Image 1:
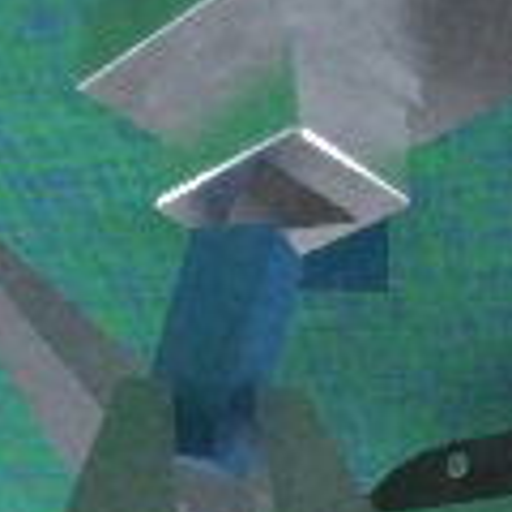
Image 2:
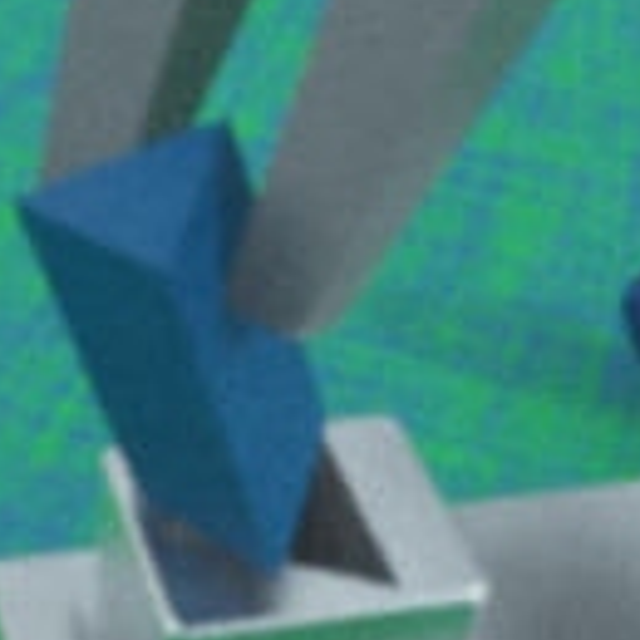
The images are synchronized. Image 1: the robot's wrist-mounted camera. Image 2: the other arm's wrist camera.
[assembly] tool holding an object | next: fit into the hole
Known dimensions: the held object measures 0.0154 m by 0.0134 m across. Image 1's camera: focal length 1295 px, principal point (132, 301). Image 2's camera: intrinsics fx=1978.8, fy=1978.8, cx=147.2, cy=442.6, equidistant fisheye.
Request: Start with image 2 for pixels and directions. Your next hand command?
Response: Tilt the object's tail end 19.0° right and 8.8° away from the camera, pivoting on its tip. Twist it 32.0° counterclockwise, as seen from its tail end. Move the object 0.004 m right and 0.002 m away from the camera. Then push it straight in.
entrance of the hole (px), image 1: (280, 206)
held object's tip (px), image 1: (259, 238)
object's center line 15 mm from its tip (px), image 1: (226, 352)
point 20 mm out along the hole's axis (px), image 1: (278, 351)
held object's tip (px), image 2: (247, 496)
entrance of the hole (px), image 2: (292, 515)
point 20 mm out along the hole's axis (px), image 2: (323, 295)
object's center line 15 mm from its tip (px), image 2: (193, 351)
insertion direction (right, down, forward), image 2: [-0.06, 0.78, 0.62]
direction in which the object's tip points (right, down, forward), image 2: [0.28, 0.68, 0.67]
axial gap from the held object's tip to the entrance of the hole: 0.003 m
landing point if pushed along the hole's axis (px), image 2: (243, 525)
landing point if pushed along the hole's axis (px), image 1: (259, 219)
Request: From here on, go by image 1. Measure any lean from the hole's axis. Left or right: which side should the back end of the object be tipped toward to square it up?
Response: Right
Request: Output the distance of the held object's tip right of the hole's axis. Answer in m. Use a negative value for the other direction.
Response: -0.003
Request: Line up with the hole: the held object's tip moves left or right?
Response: right
